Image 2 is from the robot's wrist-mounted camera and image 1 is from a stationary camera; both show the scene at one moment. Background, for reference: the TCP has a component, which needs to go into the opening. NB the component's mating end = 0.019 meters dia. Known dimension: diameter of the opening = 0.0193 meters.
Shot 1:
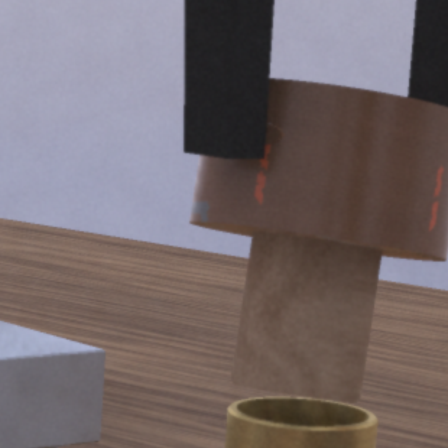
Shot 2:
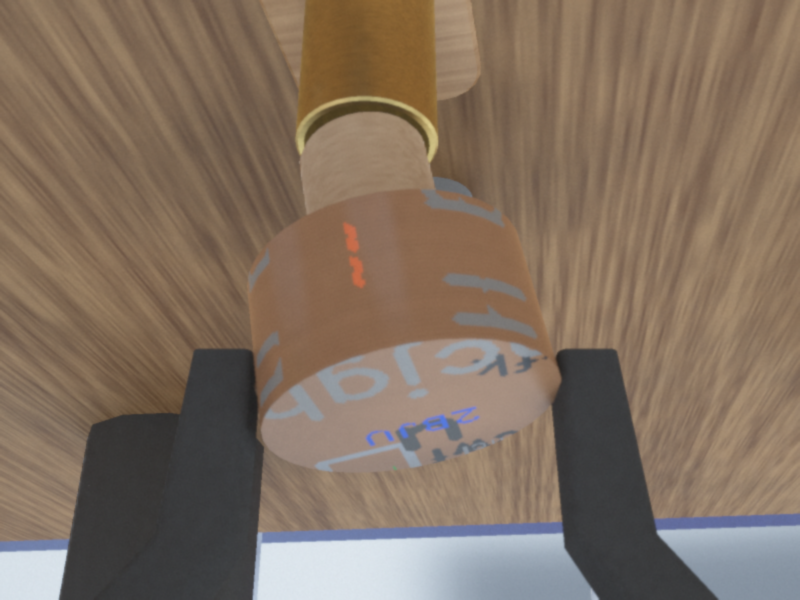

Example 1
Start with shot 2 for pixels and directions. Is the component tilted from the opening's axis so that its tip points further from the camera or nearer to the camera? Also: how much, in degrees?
4° further

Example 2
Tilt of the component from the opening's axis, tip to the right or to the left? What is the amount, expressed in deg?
10° left

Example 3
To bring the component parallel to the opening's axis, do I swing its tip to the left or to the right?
Right

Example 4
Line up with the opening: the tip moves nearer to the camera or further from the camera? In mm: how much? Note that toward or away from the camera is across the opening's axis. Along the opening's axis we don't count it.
1.2 mm further

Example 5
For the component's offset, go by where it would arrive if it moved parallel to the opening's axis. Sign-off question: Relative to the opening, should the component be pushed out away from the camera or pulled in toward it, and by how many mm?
Out away from the camera, 1.2 mm

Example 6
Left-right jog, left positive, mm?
-0.7 mm

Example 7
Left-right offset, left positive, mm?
0.7 mm
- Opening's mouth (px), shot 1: [302, 411]
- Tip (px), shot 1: [294, 393]
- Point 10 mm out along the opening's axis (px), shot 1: [307, 343]
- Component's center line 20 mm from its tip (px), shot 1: [315, 257]
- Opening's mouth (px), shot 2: [366, 146]
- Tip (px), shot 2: [361, 154]
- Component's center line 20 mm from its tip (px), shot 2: [383, 263]
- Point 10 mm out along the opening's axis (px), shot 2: [365, 200]
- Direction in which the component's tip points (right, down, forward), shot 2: [-0.17, -0.84, 0.51]
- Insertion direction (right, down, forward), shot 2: [0.00, -0.88, 0.47]
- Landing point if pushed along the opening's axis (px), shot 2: [362, 141]
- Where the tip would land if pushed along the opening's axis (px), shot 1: [293, 410]
